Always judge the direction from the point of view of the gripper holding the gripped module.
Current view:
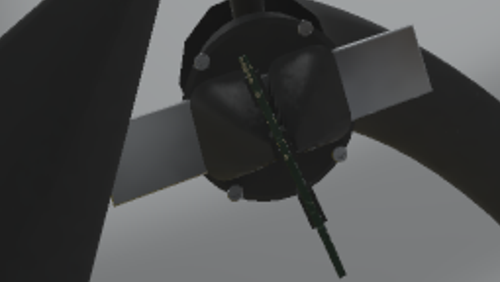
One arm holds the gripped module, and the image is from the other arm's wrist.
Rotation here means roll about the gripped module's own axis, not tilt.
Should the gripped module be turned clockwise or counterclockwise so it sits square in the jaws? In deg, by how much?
9.9° counterclockwise
